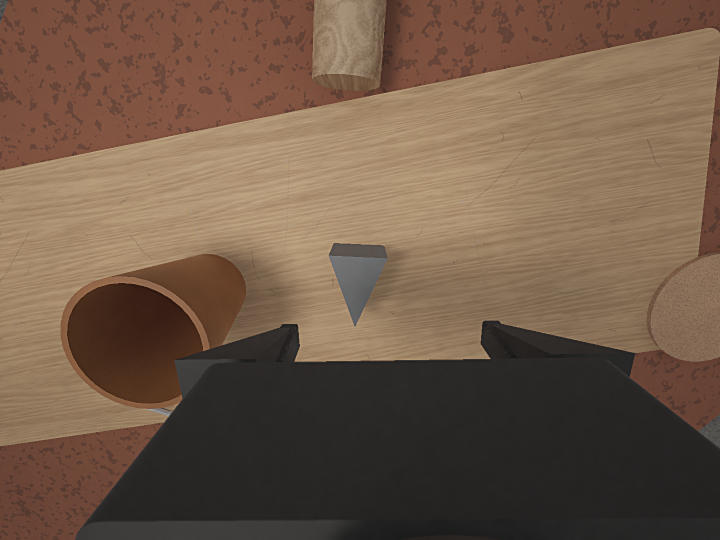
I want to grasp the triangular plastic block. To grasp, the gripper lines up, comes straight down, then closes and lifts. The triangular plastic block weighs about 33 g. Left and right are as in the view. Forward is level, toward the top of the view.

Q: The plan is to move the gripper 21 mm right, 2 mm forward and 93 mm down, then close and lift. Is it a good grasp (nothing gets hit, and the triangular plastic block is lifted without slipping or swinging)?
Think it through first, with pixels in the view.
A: Open fingertips: (352, 270) and (467, 268)
Their height above the table: 19 mm
Way in: a finger hits the triangular plastic block at (350, 271).
Answer: No

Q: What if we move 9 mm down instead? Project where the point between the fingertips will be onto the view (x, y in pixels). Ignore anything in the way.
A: (388, 325)

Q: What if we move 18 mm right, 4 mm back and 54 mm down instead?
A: (412, 298)

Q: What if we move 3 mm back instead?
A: (389, 339)

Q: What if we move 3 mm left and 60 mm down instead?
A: (377, 288)

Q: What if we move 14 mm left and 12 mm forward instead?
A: (357, 308)

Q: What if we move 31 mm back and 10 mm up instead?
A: (389, 407)

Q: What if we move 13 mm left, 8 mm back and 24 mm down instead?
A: (360, 327)

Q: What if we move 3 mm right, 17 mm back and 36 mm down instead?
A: (389, 332)
